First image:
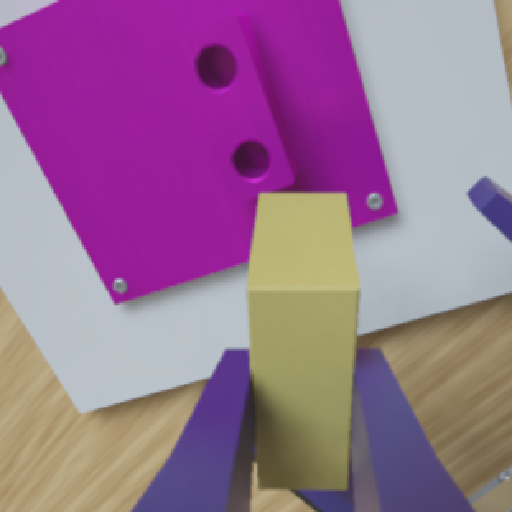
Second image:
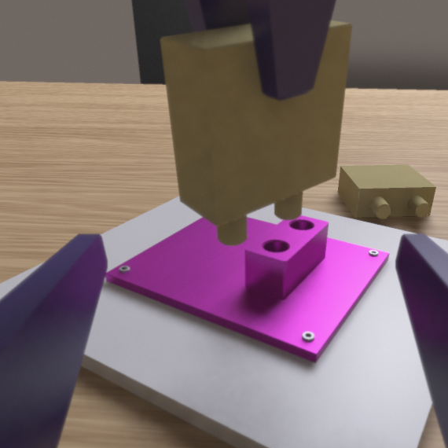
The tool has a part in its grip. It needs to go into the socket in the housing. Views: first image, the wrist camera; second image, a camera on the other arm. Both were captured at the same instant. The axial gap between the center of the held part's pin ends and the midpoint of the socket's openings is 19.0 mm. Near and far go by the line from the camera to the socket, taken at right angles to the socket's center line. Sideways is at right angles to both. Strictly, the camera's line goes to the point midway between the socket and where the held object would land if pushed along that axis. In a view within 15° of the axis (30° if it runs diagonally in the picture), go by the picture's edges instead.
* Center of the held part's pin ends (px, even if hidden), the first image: [302, 265]
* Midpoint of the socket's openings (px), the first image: [234, 116]
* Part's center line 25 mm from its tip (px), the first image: [302, 318]
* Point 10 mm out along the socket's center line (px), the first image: [227, 123]
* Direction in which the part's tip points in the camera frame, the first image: [0.00, -0.60, 0.80]
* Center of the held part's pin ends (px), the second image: [261, 226]
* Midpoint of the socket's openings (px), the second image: [289, 234]
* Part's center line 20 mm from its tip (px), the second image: [261, 164]
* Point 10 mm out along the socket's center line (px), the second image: [290, 210]
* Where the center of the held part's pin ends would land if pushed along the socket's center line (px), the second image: [260, 279]
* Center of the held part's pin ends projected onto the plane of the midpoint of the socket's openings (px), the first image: [308, 239]

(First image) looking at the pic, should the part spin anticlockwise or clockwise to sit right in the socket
anticlockwise

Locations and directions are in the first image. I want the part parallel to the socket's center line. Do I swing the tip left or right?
Right

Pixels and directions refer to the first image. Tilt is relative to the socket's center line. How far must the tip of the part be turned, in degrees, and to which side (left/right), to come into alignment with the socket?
6 degrees, right

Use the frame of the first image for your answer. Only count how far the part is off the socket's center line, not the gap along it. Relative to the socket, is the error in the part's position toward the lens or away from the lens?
Away from the lens

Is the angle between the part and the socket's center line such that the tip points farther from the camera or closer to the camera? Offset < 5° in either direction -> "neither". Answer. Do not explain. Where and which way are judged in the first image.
neither

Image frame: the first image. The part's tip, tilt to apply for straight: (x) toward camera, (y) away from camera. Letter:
y

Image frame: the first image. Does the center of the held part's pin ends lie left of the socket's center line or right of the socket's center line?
Right

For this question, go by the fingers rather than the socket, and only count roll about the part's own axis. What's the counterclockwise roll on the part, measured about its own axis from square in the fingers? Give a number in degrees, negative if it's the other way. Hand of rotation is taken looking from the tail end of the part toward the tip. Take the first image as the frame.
0

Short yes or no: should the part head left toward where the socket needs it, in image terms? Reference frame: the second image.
No

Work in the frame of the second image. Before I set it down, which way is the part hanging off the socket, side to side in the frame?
Left
